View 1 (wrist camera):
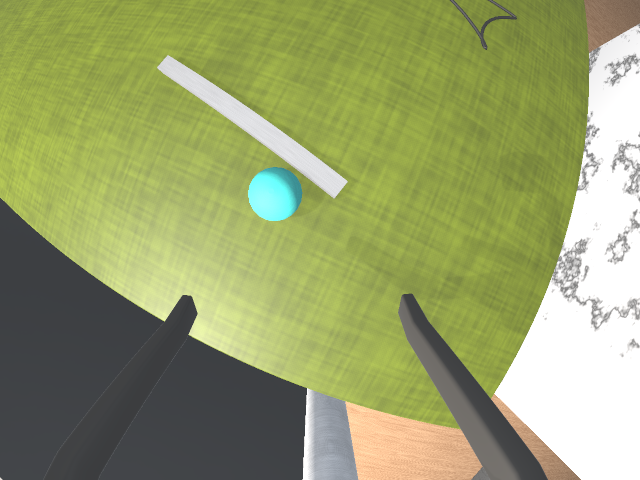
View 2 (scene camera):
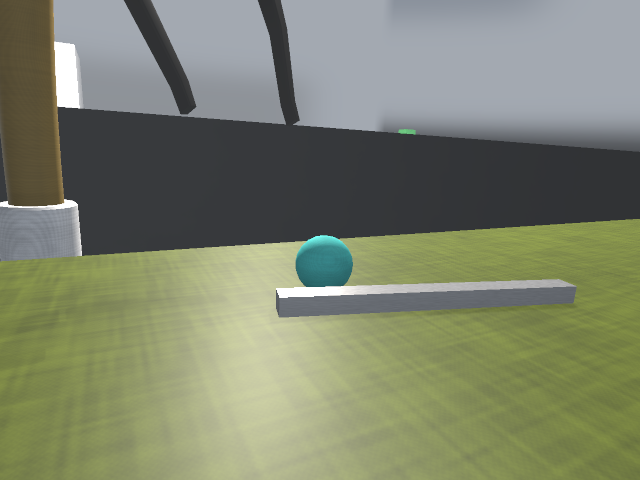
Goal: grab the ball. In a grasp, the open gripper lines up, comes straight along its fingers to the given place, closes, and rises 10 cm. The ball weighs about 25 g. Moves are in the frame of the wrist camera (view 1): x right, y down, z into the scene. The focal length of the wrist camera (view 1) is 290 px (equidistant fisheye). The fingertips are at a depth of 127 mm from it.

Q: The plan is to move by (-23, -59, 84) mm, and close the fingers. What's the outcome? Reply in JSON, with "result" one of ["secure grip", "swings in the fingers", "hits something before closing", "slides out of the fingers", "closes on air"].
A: {"result": "slides out of the fingers"}

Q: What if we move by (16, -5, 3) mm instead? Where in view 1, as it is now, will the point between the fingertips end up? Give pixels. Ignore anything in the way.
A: (329, 296)

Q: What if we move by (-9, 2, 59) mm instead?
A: (288, 289)
